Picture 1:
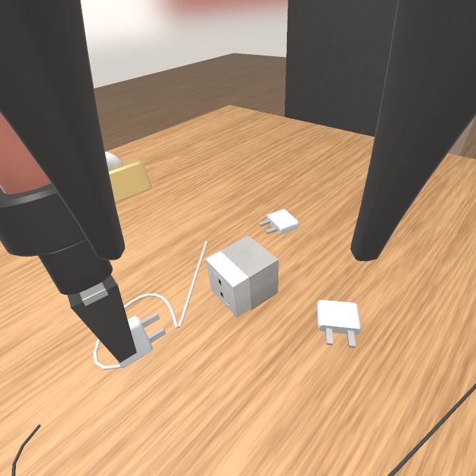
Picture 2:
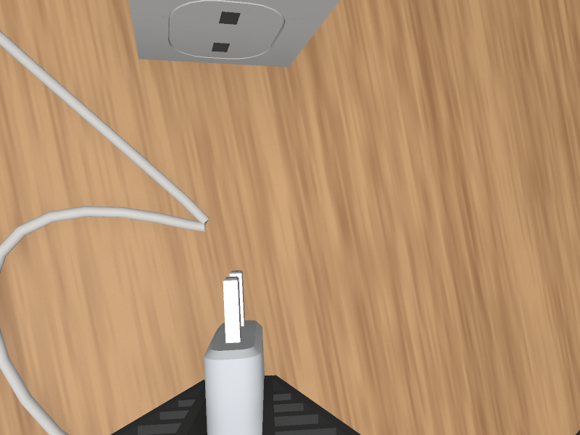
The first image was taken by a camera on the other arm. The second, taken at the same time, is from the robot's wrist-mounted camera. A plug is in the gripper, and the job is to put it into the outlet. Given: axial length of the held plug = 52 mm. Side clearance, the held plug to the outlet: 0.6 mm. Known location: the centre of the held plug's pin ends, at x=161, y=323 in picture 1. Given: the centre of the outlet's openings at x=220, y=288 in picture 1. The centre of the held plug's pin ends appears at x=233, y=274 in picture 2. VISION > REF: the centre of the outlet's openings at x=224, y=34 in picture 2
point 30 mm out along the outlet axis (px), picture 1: x=198, y=301
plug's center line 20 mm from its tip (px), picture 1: x=143, y=333
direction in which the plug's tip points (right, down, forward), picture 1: [0.80, -0.41, 0.44]
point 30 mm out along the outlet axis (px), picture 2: x=227, y=129
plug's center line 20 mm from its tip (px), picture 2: x=236, y=339
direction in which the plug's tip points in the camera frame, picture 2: [-0.05, -1.00, 0.04]
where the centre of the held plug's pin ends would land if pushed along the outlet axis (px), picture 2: x=225, y=32
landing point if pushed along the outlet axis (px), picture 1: x=220, y=287

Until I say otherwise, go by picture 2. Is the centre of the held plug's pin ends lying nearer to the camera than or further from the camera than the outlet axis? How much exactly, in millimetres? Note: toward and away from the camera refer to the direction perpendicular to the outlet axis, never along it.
1.2 mm nearer

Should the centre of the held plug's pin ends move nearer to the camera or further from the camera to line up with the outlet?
further

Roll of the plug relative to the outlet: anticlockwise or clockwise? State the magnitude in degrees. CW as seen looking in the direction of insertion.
12.2 degrees anticlockwise

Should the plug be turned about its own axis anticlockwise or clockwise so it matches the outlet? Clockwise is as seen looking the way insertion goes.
clockwise

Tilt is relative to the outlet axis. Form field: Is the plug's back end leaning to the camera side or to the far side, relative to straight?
The back end leans 1.6° to the camera side.

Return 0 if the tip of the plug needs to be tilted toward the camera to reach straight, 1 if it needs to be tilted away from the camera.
0

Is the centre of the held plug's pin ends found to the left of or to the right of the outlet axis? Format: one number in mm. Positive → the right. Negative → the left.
0.4
